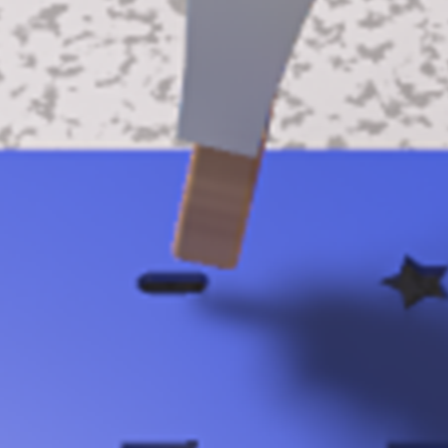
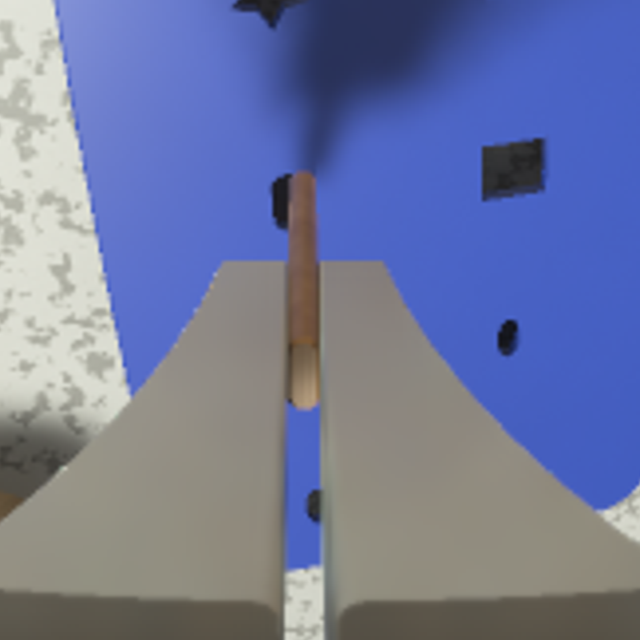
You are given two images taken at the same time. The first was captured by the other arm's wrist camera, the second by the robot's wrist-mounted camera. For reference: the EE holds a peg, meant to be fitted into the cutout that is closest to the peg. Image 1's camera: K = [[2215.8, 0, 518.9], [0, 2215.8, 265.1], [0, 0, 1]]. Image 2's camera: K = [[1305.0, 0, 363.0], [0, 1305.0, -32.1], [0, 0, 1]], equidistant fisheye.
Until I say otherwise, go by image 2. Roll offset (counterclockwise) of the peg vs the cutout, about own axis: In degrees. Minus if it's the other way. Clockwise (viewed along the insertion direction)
-5
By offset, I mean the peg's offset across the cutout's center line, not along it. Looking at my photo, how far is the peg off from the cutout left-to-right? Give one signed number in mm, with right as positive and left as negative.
+1.8 mm
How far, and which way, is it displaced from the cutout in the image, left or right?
1.8 mm right
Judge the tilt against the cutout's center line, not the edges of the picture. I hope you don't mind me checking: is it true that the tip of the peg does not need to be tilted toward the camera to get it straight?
No
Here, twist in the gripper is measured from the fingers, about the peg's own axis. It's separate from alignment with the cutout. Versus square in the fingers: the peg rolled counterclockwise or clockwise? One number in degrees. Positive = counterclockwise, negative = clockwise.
0
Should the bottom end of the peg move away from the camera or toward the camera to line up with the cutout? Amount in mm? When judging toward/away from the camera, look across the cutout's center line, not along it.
3.9 mm away
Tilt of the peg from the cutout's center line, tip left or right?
Right
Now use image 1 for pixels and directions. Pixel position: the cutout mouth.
[172, 282]
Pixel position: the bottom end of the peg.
[204, 259]
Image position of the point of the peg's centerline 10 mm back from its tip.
[219, 191]
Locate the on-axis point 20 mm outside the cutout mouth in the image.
[160, 158]
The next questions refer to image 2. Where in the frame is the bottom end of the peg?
[302, 200]
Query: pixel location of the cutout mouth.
[288, 203]
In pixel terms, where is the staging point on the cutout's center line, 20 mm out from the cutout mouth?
[313, 310]
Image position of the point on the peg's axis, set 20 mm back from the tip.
[303, 281]
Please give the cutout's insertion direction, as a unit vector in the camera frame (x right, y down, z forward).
[-0.19, -0.44, 0.88]
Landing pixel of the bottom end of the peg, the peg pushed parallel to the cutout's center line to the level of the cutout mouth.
[296, 174]
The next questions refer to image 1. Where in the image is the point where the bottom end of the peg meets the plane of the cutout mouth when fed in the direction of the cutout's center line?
[206, 290]
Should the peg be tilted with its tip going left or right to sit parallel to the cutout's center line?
Right
